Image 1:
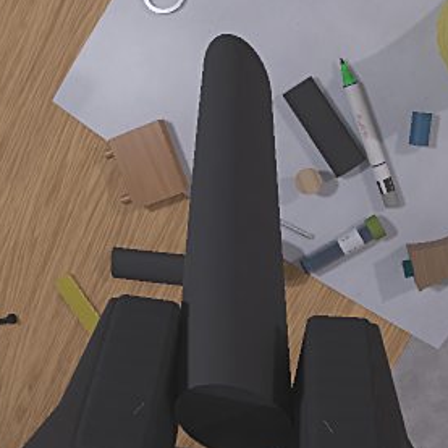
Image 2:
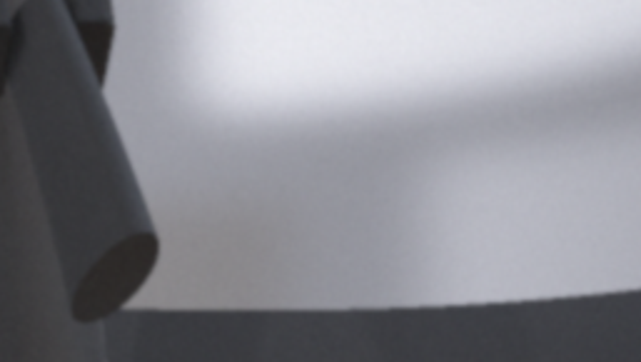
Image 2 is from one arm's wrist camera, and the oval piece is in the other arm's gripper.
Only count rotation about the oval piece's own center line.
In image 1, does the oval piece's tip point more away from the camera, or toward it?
Away
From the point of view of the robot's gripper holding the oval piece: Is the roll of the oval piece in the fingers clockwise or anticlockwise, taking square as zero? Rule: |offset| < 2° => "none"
Anticlockwise
